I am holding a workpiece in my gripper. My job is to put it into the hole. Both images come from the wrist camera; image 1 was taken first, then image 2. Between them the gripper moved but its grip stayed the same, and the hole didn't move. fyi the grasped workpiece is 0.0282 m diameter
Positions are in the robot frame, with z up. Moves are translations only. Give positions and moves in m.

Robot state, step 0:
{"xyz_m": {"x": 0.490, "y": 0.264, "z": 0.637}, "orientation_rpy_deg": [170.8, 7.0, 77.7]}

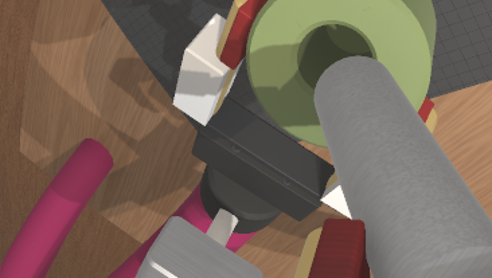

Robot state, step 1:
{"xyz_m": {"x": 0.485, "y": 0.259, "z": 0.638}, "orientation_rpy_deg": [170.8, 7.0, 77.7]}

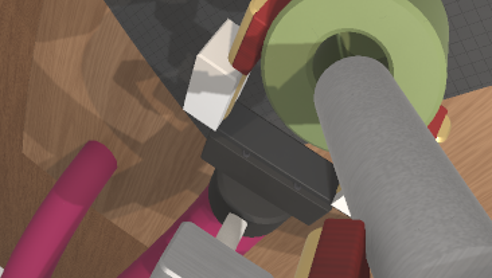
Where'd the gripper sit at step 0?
{"x": 0.490, "y": 0.264, "z": 0.637}
